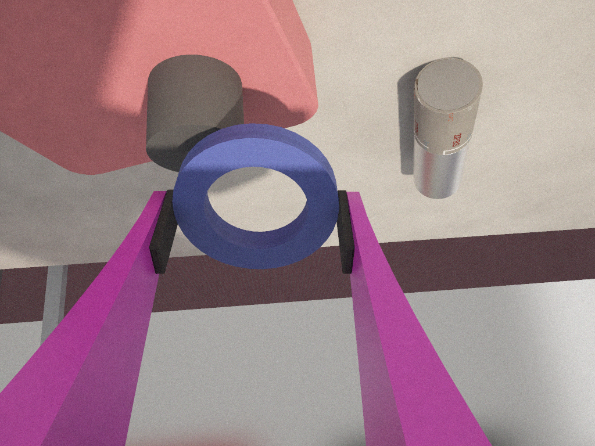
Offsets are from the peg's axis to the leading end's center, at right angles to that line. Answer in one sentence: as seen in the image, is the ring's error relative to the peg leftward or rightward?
Its error is rightward.
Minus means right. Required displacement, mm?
14.4 mm
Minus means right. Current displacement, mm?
-14.4 mm
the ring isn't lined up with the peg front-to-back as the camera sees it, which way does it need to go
forward, toward the camera
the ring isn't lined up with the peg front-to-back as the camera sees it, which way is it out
back, away from the camera
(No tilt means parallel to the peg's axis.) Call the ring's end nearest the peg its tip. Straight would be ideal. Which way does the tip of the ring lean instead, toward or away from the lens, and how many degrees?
Away from the lens, 28.4°
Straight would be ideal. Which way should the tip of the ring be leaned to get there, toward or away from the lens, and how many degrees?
Toward the lens, 28.4°
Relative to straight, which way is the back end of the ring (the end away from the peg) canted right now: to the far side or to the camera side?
Camera side
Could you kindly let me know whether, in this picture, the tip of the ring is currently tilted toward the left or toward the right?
The tip is tilted toward the right.
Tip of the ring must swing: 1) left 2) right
1
